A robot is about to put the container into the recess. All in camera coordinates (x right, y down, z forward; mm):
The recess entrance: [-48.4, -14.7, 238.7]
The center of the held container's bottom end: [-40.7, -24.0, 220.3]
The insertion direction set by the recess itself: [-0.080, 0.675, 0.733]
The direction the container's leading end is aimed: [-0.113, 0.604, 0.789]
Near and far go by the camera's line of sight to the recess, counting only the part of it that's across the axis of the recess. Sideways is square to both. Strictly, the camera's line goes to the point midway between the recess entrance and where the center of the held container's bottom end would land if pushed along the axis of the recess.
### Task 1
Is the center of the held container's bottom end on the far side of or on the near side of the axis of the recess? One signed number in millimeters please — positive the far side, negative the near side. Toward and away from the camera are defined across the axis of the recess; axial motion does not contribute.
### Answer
-6.7

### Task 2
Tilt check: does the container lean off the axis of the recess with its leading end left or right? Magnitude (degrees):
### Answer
left, 0.9°

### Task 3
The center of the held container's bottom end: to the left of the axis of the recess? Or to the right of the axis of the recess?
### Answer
right

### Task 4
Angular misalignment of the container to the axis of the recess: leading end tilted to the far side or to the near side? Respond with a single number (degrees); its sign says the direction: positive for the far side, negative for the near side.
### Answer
5.4
